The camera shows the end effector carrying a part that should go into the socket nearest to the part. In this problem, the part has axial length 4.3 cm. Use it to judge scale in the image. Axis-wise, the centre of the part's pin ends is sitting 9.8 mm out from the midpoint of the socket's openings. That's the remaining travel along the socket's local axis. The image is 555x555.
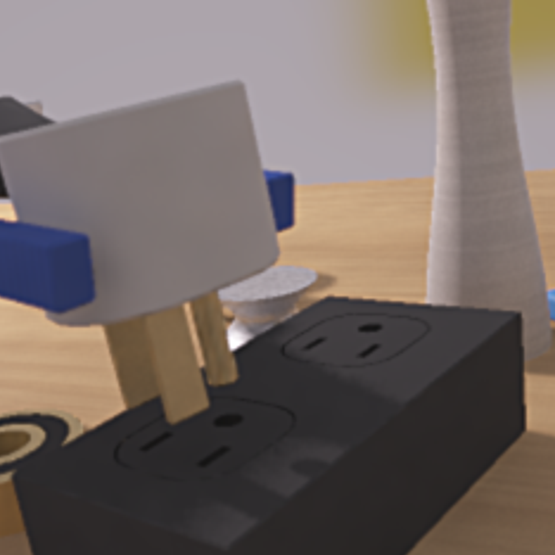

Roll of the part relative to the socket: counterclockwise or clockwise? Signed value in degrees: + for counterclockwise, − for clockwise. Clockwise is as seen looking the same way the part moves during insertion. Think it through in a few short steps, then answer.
Across its tip, its midline runs from x=149, y=416 to x=235, y=376
Matched to the socket, that would run from x=156, y=418 to x=227, y=375
So it's rolled about 13° clockwise
Answer: -13
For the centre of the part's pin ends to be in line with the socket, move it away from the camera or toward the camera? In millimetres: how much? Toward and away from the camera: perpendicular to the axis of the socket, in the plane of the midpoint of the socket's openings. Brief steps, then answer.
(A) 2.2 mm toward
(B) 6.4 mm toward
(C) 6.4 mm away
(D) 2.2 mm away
Tip at x=193, y=396, socket at x=205, y=435
Gap along the axis ≈ 9.8 mm
Pushed straight in, it lands at x=204, y=453
Its miss has a component of 17.6 px toward the camera
Scale that way ≈ 2.73 px/mm
Offset = 17.6 / 2.73 = 6.4 mm
Answer: C
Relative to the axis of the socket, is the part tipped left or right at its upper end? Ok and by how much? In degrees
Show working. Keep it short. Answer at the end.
Tip at x=193, y=396
30 mm back along its center line: x=144, y=203
If it were straight, that would be at x=158, y=202
The difference has a component of 13.7 px left
At about 7.06 px/mm, that's 13.7 / 7.06 = 1.9 mm
Its upper end leans asin(1.9 / 30) = 4° that way, so its tip points right
Answer: 4 deg left
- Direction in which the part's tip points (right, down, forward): [0.22, 0.93, 0.28]
